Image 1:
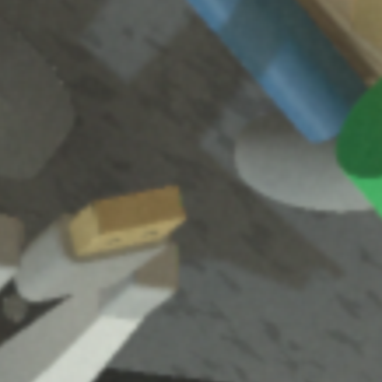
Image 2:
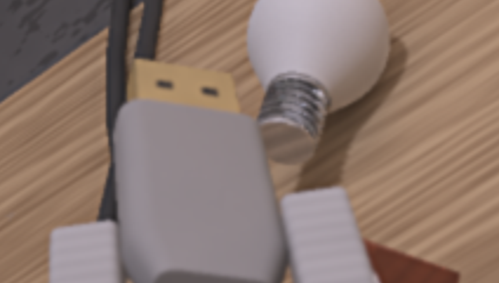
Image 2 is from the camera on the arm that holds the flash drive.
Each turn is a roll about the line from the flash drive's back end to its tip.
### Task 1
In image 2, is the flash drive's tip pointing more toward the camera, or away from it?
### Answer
away

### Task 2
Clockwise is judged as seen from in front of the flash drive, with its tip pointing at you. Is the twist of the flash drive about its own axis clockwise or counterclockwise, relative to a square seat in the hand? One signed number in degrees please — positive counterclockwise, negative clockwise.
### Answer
+19
